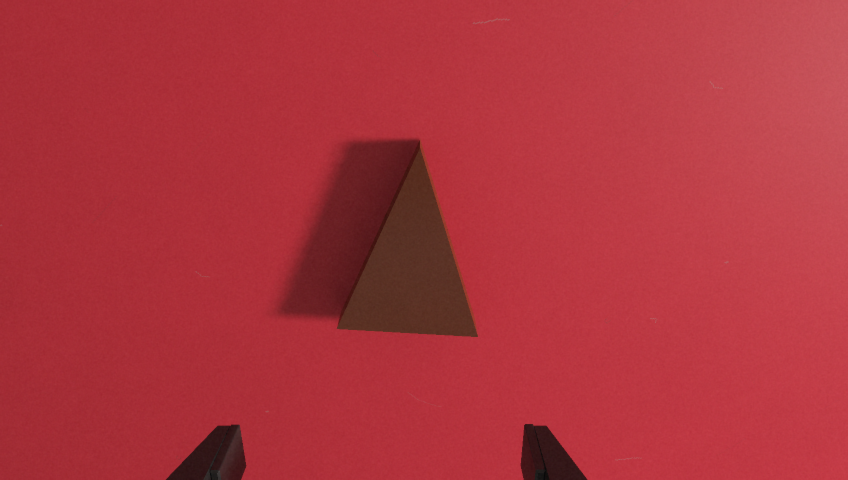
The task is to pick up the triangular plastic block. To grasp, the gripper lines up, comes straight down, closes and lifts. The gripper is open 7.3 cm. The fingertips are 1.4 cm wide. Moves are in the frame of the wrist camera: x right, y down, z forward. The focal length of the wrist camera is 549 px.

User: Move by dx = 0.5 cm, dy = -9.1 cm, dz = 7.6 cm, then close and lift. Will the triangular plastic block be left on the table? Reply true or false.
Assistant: false

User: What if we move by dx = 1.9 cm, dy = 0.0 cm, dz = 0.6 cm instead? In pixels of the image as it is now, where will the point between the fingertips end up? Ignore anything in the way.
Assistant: [455, 436]

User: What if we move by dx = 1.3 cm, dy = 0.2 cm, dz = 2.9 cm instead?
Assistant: [431, 416]
